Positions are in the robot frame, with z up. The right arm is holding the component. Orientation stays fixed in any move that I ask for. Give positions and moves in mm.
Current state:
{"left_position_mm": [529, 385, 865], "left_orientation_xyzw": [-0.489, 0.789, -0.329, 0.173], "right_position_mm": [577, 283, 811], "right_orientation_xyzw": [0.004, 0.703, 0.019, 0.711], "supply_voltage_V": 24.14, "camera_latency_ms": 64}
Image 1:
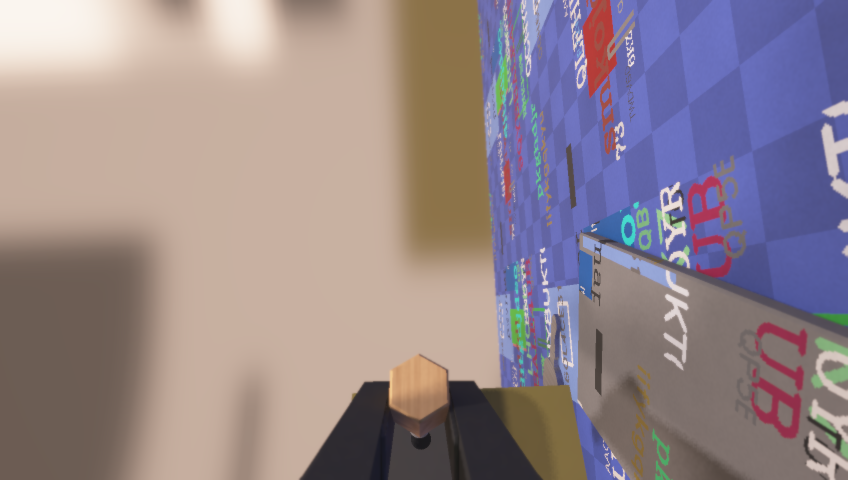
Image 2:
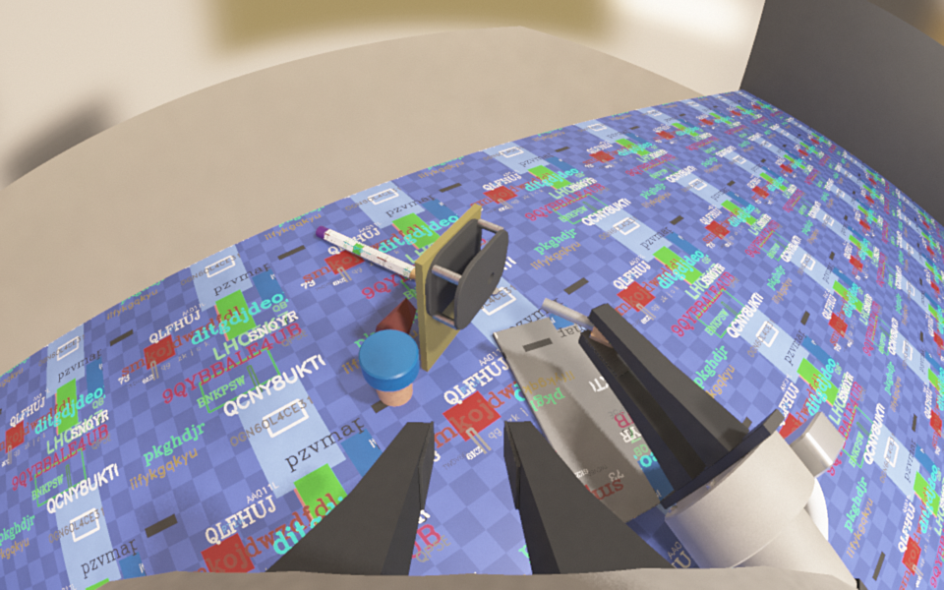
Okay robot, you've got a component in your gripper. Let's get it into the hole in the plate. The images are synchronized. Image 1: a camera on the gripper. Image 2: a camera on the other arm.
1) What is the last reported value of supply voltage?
24.14 V
